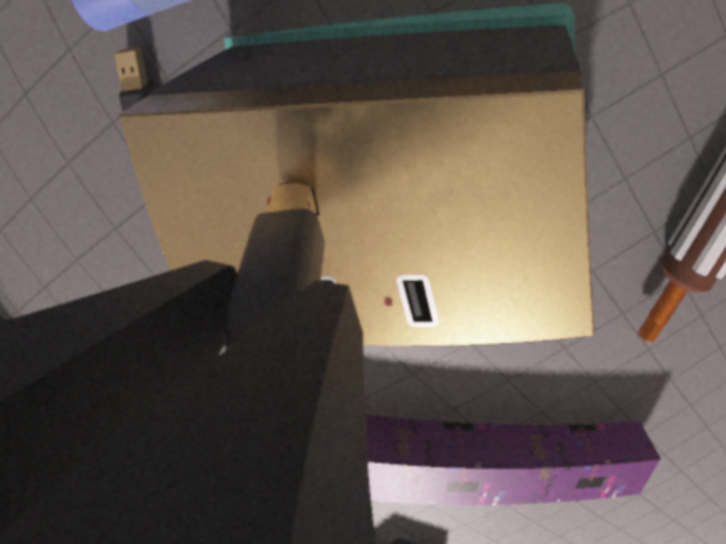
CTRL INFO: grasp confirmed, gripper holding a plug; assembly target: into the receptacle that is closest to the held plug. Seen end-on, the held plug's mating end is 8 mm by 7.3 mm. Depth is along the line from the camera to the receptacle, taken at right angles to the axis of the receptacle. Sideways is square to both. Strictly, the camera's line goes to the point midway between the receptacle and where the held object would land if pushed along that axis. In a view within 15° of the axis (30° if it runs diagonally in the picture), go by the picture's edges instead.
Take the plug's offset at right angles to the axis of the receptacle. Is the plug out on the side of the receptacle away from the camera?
No

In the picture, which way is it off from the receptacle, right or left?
left

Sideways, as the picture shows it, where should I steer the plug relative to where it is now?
Further right

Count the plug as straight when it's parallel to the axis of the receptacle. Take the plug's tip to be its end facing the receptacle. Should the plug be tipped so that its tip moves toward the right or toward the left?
Its tip should move toward the right.

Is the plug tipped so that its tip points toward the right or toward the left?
Its tip points toward the left.

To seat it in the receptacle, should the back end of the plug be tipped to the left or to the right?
left
